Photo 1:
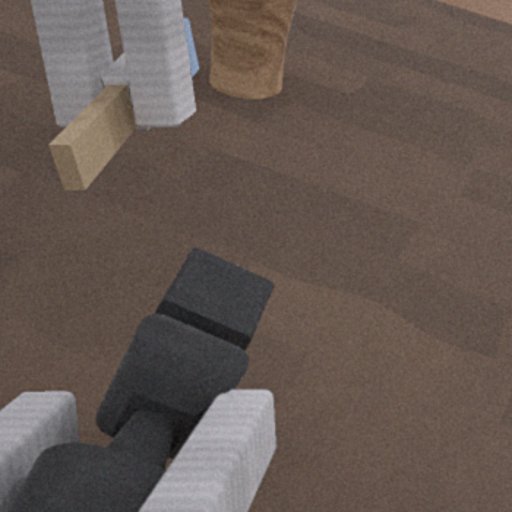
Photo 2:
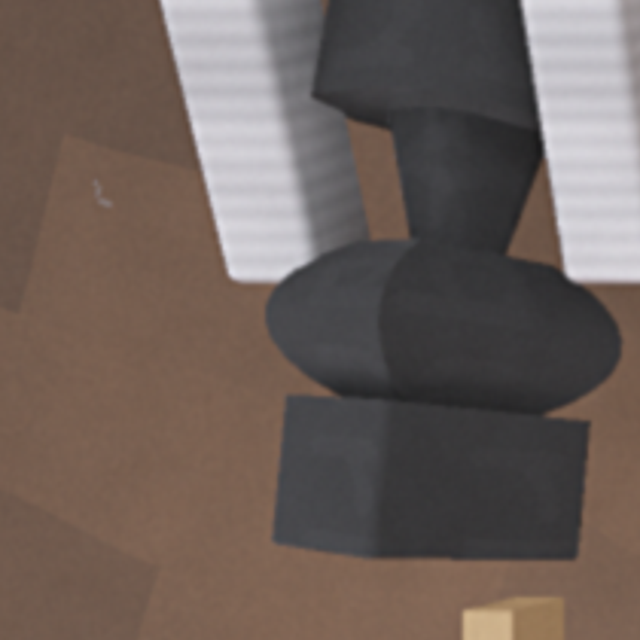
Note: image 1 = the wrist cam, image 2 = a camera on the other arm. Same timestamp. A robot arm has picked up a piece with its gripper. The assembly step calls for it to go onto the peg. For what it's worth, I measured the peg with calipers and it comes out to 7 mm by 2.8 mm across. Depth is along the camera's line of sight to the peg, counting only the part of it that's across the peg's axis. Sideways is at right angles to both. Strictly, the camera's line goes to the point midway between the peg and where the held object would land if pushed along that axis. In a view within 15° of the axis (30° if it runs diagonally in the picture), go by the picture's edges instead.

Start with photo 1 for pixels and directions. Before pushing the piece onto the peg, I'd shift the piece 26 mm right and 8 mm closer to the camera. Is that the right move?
Not yet. That move goes the wrong way. Tilt the piece's tail end 2° right and 5° closer to the camera, pivoting on its leading end. Twist it 31° counterclockwise, as seen from its tail end. Move the piece 26 mm left and 8 mm closer to the camera. Then slide it straight on.
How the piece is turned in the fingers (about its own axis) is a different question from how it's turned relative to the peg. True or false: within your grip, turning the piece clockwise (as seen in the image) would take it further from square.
True
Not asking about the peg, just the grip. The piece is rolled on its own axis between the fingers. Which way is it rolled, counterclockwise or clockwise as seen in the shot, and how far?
Clockwise, 31°
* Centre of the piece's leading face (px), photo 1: (216, 298)
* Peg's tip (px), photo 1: (67, 167)
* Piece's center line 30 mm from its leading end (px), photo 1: (120, 487)
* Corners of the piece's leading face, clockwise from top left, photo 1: (194, 244), (277, 281), (236, 347), (159, 314)
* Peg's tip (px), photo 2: (515, 603)
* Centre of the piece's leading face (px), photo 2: (430, 552)
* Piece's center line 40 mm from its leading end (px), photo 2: (481, 10)
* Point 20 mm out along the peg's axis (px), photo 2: (511, 258)
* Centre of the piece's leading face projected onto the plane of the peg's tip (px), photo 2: (430, 567)
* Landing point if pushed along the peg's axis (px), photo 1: (218, 293)
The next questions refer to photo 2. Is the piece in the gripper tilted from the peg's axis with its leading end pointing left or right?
Left
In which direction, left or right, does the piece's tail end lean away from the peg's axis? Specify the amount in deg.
Right, 5°
